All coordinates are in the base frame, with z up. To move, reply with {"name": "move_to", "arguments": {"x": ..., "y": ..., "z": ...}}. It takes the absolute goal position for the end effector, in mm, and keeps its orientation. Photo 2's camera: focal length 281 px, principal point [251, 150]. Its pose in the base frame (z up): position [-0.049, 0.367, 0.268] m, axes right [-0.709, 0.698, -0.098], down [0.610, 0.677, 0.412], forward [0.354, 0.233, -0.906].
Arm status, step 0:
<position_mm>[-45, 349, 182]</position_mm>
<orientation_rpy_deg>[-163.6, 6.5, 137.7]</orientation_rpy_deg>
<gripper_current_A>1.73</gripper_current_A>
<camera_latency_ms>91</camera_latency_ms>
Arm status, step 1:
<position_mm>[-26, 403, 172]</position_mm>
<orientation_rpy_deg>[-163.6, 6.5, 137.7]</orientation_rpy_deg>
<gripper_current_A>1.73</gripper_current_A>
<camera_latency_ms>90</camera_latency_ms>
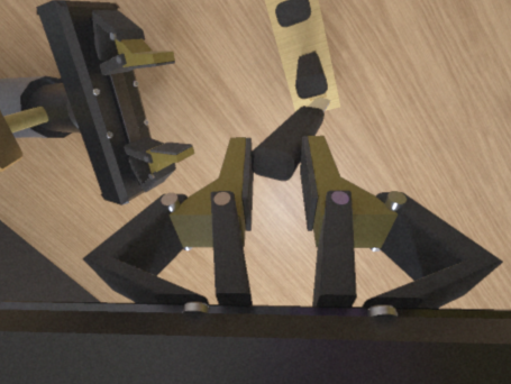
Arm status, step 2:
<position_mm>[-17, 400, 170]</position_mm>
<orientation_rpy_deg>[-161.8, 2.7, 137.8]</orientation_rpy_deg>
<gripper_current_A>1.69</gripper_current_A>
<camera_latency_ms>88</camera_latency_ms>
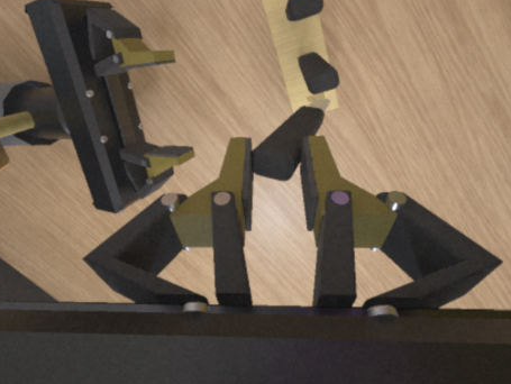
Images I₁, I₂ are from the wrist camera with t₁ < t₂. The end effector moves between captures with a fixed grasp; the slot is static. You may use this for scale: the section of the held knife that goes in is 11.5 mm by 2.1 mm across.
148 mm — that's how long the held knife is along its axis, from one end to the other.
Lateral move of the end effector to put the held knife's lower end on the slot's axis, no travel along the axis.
{"name": "move_to", "arguments": {"x": -11, "y": 401, "z": 170}}
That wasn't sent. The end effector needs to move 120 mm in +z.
{"name": "move_to", "arguments": {"x": -17, "y": 400, "z": 290}}
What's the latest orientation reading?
[-161.8, 2.7, 137.8]
